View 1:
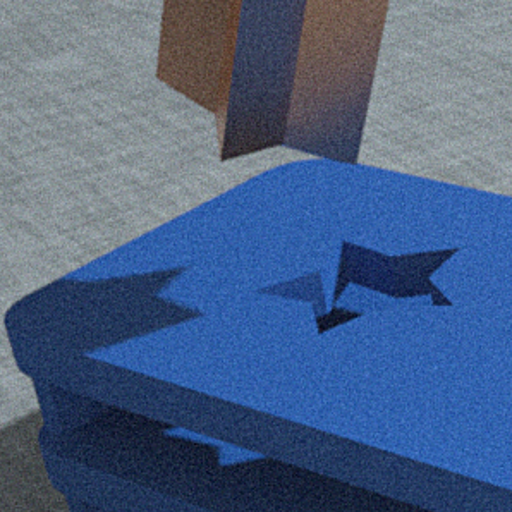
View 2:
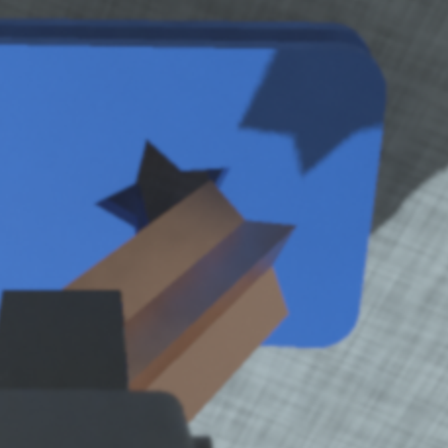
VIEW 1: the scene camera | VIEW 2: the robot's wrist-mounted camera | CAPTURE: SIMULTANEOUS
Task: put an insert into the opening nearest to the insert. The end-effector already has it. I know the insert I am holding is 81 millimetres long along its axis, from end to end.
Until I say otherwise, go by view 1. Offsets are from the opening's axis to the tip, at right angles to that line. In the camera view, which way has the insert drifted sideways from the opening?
To the left
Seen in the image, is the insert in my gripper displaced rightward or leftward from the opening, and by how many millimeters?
Leftward, 7.1 mm
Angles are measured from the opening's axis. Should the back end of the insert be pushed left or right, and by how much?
Left, 16°
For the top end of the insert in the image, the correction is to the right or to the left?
left
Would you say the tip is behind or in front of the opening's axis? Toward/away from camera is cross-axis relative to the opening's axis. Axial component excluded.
Behind
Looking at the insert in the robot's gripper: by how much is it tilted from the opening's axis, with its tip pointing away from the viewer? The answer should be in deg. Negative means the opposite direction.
+18
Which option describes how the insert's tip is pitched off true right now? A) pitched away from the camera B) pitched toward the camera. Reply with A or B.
A
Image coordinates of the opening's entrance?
x=366, y=282
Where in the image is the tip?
x=270, y=113
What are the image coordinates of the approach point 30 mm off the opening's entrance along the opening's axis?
x=321, y=14
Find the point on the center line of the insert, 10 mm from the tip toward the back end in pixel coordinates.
x=282, y=35
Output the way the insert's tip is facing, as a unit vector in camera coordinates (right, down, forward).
[-0.26, 0.63, 0.73]
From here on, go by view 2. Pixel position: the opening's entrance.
x=167, y=206
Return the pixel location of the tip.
x=233, y=253
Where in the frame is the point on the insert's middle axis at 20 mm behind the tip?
x=177, y=303
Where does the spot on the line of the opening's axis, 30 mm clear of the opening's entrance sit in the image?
x=160, y=282
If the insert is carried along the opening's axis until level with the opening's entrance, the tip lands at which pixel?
x=231, y=211
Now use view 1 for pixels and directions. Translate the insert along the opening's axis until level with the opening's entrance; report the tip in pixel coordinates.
x=298, y=262
